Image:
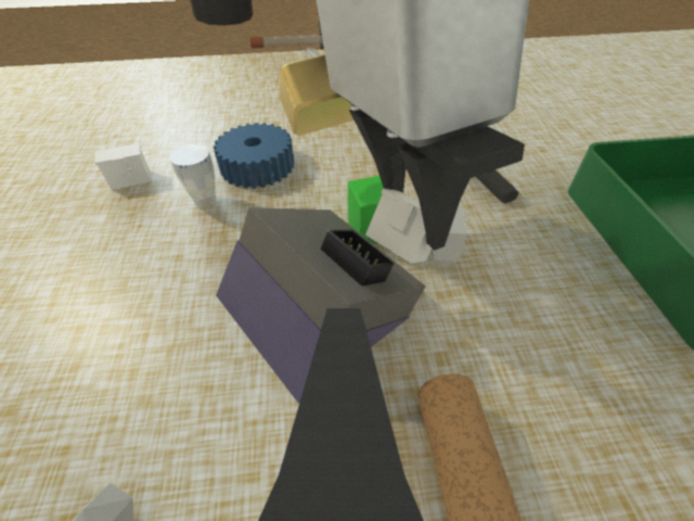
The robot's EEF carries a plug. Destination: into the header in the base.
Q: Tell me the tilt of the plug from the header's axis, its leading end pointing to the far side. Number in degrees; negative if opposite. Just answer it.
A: -5
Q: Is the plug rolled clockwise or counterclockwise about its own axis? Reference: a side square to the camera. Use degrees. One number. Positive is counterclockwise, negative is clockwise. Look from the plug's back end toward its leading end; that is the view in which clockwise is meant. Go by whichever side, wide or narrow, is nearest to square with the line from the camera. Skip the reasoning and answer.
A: -26
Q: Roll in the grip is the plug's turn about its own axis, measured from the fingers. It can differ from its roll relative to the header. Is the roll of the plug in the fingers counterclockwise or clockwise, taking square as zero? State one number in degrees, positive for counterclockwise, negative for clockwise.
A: 25
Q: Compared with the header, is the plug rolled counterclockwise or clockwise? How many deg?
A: 4° counterclockwise
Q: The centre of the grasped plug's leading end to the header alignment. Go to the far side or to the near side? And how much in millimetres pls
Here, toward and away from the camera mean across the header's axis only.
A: 7.6 mm to the near side
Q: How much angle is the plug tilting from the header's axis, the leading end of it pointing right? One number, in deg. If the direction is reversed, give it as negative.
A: 2
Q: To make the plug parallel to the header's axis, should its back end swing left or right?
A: Right
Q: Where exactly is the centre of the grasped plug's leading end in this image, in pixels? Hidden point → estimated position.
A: [395, 248]
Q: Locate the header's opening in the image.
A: [361, 246]
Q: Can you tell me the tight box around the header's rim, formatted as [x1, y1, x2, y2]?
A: [330, 230, 391, 264]
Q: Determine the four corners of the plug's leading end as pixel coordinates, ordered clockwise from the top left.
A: [365, 235], [381, 234], [425, 261], [410, 263]
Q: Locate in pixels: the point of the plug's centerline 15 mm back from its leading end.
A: [408, 219]
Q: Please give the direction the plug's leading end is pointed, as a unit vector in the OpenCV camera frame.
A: [-0.36, 0.87, 0.35]
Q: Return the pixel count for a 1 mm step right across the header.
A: 2.2
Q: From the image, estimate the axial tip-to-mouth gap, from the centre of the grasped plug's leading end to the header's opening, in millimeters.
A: 3.5
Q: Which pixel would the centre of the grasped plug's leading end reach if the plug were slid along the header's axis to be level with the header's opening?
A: [392, 254]
